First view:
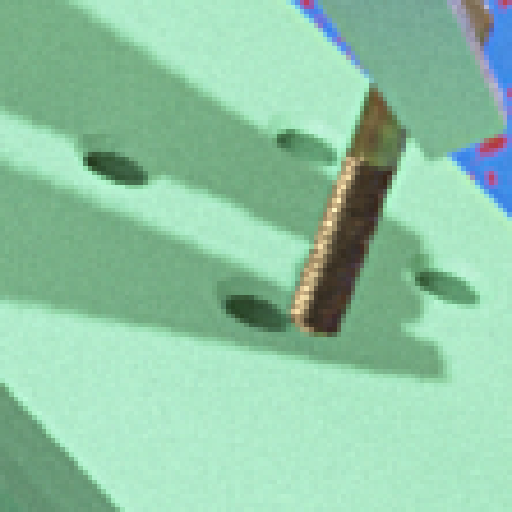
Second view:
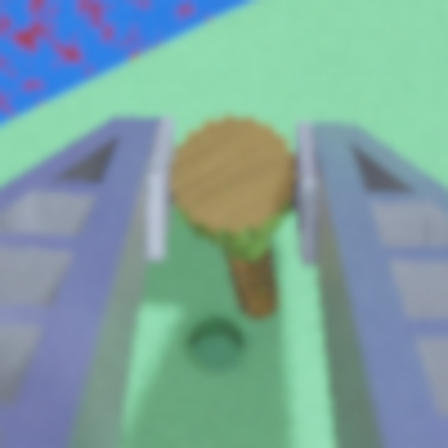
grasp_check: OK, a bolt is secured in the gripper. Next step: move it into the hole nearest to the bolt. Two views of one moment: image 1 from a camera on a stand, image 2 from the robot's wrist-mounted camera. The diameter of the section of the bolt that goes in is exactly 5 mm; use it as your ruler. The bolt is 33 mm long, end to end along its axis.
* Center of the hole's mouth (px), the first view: (260, 304)
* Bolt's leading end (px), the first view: (313, 324)
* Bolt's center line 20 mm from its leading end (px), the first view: (383, 126)
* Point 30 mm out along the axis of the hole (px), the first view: (368, 24)
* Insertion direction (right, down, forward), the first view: [-0.36, 0.83, 0.42]
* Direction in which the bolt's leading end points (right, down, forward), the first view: [-0.34, 0.88, 0.33]
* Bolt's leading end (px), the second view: (258, 300)
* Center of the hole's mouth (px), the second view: (216, 338)
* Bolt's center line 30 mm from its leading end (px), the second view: (234, 184)
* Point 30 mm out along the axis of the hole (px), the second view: (217, 230)
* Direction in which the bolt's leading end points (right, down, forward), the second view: [0.03, 0.56, 0.83]
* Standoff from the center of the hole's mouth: 2 mm
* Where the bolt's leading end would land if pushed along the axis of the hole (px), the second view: (258, 306)
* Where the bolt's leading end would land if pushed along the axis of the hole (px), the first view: (306, 342)
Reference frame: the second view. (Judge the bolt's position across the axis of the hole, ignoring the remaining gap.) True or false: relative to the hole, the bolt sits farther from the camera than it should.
True
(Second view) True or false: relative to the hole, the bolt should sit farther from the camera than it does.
False
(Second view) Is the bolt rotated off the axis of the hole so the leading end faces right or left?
Right
